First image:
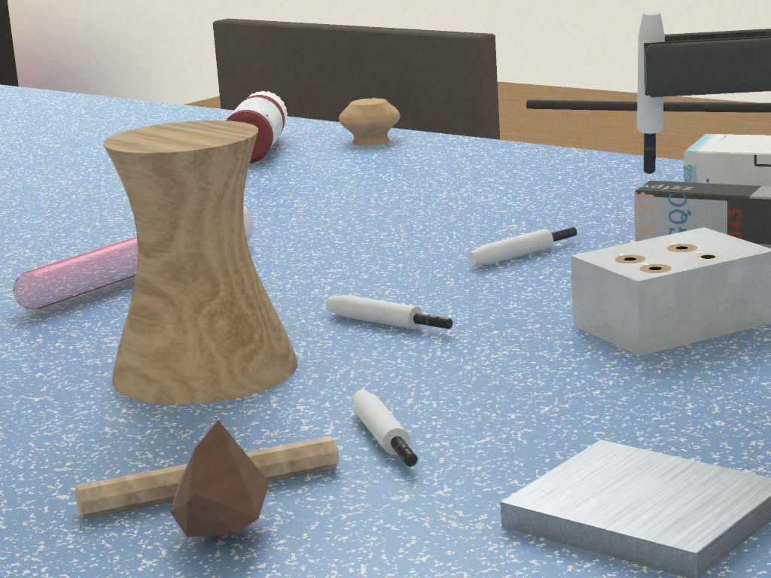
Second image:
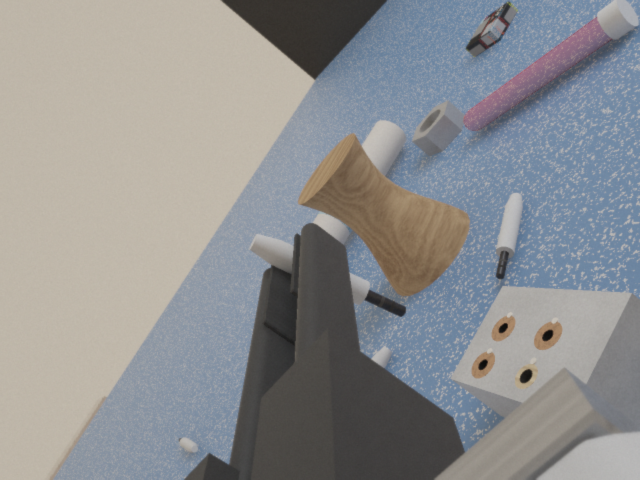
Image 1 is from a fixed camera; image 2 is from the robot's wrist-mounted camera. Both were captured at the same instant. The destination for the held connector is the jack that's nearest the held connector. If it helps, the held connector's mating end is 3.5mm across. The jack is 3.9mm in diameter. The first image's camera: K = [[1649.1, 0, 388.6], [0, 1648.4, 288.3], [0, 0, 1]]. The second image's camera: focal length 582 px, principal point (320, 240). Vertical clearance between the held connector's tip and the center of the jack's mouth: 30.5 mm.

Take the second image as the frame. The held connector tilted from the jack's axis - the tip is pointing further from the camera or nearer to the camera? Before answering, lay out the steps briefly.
If it were straight, the held connector would be seen about 65° from end-on
It's seen about 68° from end-on
Its tail end leans 68 - 65 = 3° further from the camera, so its tip points nearer to the camera
Answer: nearer
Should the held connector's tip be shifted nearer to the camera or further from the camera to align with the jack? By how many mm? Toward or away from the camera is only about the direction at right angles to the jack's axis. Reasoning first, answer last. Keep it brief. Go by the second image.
The second image: tip at (404, 312), jack at (483, 364)
The first image: tip at (649, 172), jack at (655, 268)
Let g be the gap along the axis, d the offset away from the second image's camera, and s the offset downward in the second image
s ≈ 1.8 mm
In the second image it looks 26.5 mm out along the axis: 0.83 g + 0.56 d = 26.5
In the first image it looks -1.2 mm across the axis (right is positive): -0.93 d + 0.38 s = -1.2
Solving: g = 30.6 mm, d = 2.0 mm
Answer: nearer, 2.0 mm
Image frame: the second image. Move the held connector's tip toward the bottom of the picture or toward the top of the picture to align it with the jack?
up
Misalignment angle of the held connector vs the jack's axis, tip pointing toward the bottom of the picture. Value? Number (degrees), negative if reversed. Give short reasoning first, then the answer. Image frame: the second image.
Tip at (404, 312)
30 mm back along its center line: (314, 270)
If it were straight, that would be at (326, 253)
The difference has a component of 20.5 px toward the bottom of the picture
At about 3.51 px/mm, that's 20.5 / 3.51 = 5.8 mm
Its tail end leans asin(5.8 / 30) = 11° that way, so its tip points toward the top of the picture
Answer: -11
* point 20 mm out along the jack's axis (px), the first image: (654, 204)
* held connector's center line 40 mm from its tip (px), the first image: (651, 44)
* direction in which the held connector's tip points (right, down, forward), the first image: [0.06, 0.88, 0.47]
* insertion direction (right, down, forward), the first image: [0.07, 0.96, 0.29]
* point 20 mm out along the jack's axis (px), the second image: (436, 329)
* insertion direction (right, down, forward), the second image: [0.77, 0.59, 0.25]
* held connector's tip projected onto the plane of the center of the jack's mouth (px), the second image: (476, 366)
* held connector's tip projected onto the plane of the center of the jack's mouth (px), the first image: (651, 270)
